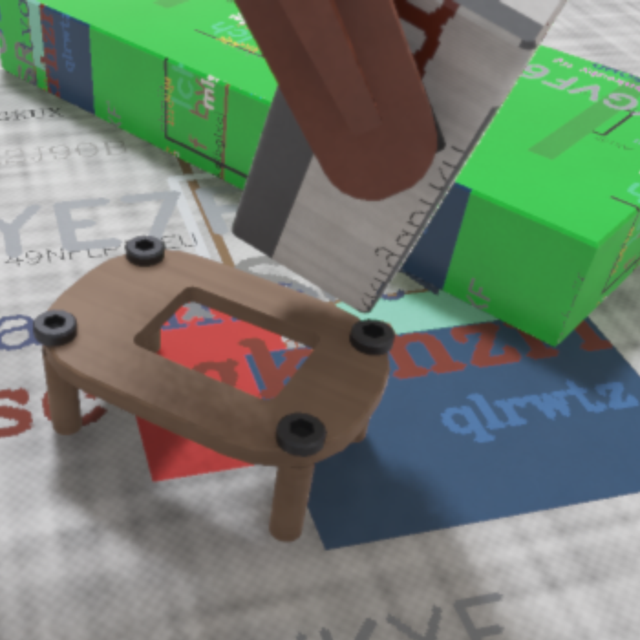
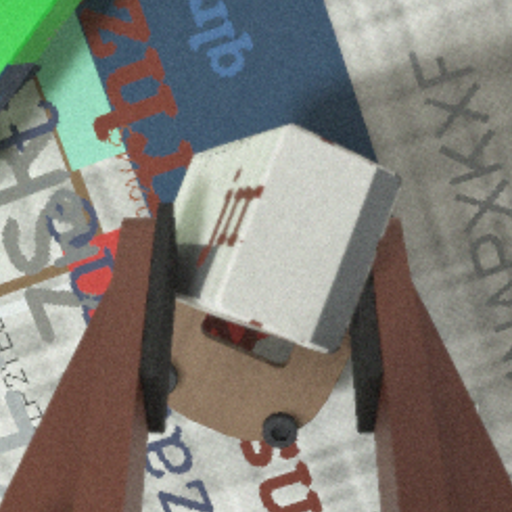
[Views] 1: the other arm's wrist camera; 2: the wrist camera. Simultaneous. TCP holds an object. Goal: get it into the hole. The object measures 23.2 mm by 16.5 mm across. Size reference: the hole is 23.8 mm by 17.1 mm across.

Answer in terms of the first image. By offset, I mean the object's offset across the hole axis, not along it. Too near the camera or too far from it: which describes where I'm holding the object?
Too far from it.
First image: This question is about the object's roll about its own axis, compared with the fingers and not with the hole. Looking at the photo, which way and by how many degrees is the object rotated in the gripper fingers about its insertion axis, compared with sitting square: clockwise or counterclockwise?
clockwise, 22°
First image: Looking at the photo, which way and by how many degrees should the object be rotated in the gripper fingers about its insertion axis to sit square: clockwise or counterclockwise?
counterclockwise, 22°
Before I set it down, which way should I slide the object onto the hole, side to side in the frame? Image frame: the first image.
Left
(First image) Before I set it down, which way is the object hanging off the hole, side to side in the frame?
Right
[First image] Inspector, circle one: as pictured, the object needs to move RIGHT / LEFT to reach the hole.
Left
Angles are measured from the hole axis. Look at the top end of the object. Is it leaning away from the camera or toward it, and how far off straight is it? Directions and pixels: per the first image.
Toward the camera, 16 degrees
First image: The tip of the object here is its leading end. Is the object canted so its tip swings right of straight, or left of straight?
Left
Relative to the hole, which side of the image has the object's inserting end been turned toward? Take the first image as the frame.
Left
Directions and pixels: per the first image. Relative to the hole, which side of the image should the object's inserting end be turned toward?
Right
